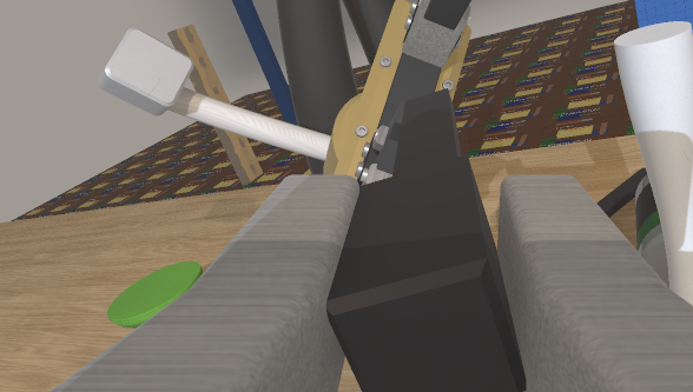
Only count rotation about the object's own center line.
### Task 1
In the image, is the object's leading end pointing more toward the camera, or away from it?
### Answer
away
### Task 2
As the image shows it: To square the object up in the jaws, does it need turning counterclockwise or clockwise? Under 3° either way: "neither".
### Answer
clockwise
